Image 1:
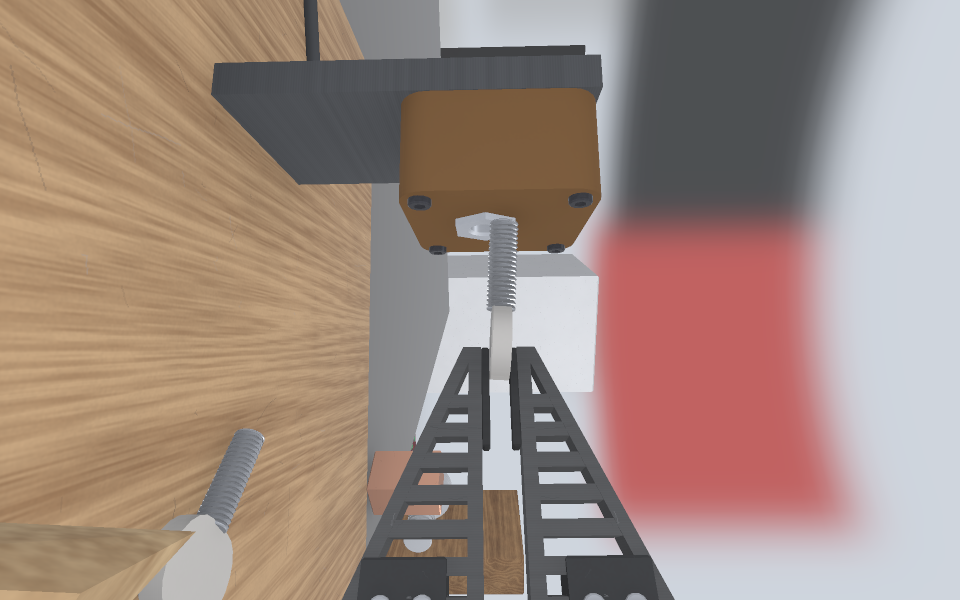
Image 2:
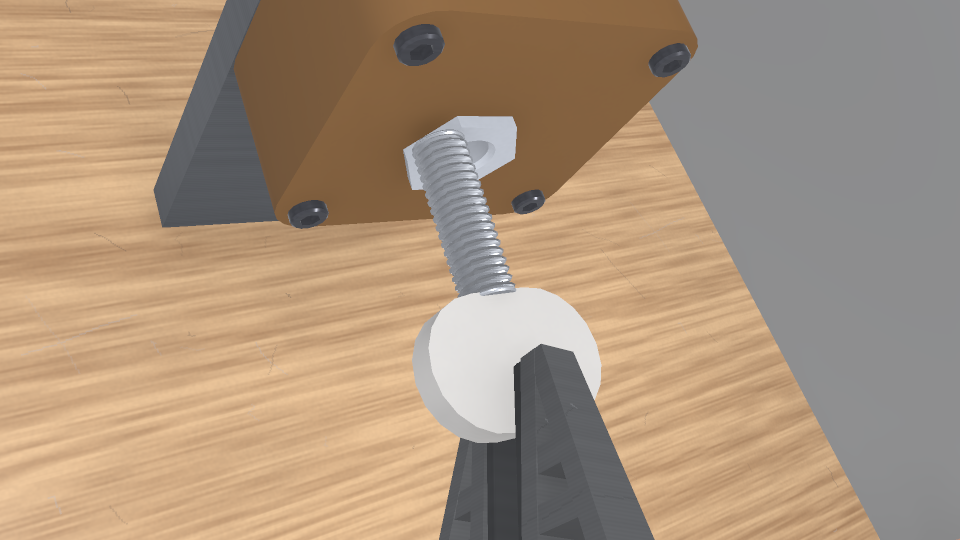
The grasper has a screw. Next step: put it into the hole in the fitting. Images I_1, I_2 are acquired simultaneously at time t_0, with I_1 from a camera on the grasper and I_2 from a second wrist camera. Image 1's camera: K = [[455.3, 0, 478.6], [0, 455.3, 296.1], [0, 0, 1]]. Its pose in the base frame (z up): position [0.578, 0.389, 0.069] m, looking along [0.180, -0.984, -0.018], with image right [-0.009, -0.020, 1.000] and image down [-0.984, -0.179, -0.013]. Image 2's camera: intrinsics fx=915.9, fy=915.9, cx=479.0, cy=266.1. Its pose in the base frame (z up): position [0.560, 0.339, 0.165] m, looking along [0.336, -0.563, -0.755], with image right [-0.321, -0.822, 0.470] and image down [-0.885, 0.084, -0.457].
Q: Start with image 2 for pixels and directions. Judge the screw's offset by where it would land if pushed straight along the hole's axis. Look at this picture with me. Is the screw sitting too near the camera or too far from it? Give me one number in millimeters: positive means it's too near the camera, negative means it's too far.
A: +8 mm
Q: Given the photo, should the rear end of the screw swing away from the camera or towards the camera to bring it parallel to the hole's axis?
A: towards
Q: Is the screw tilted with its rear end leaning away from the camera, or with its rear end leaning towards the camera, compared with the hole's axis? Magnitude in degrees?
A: away, 3 degrees
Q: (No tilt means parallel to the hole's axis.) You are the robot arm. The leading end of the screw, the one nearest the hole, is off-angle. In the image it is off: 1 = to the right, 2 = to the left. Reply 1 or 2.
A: 1
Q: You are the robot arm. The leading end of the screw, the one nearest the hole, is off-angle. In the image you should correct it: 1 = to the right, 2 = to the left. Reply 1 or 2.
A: 2
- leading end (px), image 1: (504,223)
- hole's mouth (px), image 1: (485,230)
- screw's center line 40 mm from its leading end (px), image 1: (498,371)
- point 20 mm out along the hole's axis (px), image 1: (486,298)
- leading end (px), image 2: (437,143)
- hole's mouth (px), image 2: (463,159)
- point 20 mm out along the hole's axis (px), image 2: (507,278)
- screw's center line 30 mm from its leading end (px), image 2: (502,341)
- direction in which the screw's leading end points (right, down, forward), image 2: [-0.30, -0.91, 0.29]
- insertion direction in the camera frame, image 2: [-0.32, -0.89, 0.34]
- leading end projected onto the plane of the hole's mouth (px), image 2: (437,140)
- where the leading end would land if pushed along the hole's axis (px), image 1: (504,221)
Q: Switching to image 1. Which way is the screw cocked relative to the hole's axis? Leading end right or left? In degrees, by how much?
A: right, 3 degrees
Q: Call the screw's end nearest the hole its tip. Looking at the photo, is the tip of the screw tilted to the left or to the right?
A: To the right.
